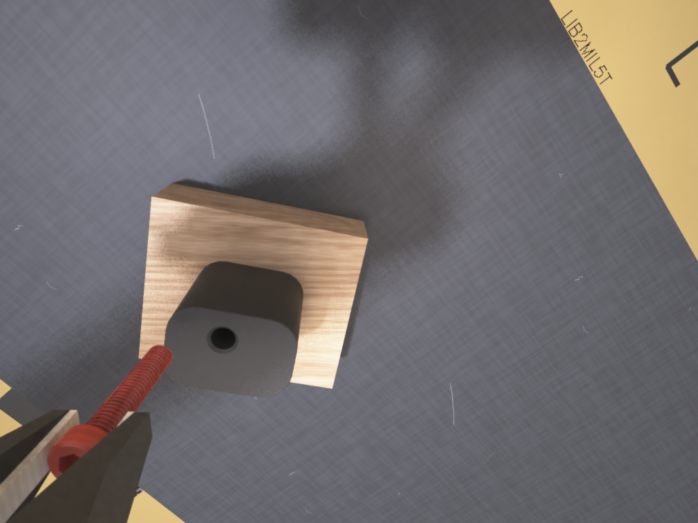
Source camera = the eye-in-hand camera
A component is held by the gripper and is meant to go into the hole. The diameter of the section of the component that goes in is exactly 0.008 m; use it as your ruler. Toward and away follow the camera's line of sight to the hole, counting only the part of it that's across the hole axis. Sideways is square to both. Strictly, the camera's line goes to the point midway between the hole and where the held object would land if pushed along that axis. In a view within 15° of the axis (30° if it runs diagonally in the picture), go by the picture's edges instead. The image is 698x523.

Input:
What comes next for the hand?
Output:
Tilt the component's back end 4° right, pivoting on its leading end. Move the component 16.1 mm right. Then guide it straight in.
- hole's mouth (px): (222, 340)
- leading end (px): (160, 355)
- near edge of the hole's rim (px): (227, 330)
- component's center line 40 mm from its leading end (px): (95, 438)
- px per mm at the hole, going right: 2.8
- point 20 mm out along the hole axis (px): (210, 371)
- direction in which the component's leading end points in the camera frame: [0.02, -0.31, 0.95]
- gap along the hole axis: 22.0 mm
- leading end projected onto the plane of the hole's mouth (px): (180, 322)
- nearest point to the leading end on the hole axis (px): (208, 374)
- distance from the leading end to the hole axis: 16.1 mm
